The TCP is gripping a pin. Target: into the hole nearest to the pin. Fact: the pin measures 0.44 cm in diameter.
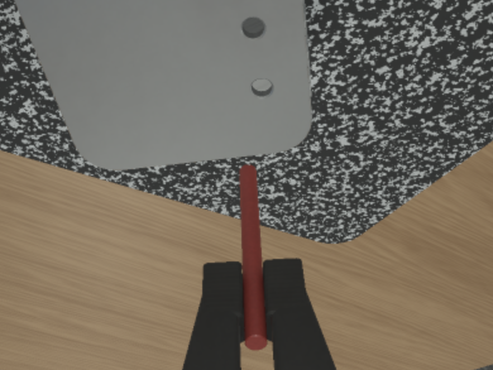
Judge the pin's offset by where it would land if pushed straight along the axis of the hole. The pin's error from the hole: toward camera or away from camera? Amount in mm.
Away from camera, 2.4 mm.
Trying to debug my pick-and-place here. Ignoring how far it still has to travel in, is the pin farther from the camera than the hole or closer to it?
Farther
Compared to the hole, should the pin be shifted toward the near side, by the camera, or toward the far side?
Toward the near side, 2.4 mm.
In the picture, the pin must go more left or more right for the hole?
More right
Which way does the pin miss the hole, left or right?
left
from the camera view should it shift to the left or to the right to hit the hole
to the right
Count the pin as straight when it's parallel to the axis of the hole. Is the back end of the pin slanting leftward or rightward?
It slants rightward.
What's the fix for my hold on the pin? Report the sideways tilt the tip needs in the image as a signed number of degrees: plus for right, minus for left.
2.7°
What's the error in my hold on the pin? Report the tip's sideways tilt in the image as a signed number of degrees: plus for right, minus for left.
-2.7°
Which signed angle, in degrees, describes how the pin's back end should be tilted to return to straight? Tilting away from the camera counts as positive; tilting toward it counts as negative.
+7.9°
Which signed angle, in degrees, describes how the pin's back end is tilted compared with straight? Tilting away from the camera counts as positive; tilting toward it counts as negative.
-7.9°
